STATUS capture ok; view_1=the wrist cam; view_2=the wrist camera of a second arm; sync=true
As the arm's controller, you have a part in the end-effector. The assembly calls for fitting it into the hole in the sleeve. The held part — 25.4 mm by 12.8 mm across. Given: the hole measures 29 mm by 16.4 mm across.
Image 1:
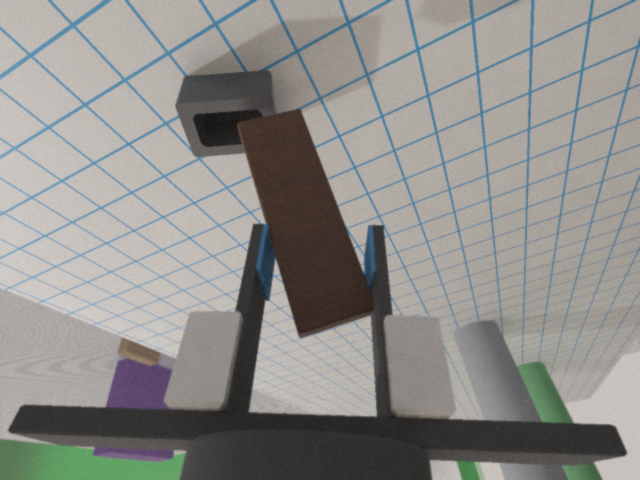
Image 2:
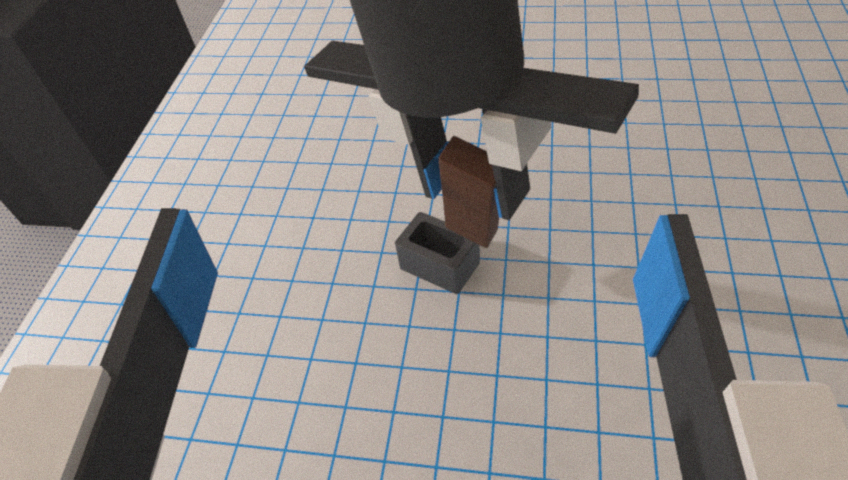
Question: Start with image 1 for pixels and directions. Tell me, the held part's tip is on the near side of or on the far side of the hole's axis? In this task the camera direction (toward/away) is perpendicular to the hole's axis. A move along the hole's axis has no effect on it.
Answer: Near side

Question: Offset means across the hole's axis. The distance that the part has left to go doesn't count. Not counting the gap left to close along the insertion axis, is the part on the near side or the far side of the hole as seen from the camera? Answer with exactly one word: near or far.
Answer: near

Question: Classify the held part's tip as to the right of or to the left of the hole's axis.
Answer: Right

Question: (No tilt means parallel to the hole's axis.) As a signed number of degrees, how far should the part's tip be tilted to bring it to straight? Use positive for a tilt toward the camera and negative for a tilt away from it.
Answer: -14°

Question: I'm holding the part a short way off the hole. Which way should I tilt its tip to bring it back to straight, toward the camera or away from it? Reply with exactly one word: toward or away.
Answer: away
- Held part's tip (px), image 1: (270, 125)
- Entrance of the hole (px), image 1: (230, 128)
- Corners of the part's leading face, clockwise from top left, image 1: (237, 122), (299, 108), (300, 129), (243, 142)
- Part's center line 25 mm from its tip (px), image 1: (287, 177)
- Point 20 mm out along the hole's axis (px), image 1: (227, 157)
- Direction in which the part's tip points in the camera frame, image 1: [-0.31, -0.88, 0.35]
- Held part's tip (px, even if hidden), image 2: (471, 228)
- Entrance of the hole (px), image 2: (436, 239)
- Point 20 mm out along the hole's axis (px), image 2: (433, 214)
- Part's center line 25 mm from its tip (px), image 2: (471, 210)
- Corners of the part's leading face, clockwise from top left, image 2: (456, 208), (497, 229), (486, 248), (445, 226)
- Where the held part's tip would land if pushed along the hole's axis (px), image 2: (472, 241)
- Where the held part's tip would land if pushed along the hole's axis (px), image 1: (270, 110)

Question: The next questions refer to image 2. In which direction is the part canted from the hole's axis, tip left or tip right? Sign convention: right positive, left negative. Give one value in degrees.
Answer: 0
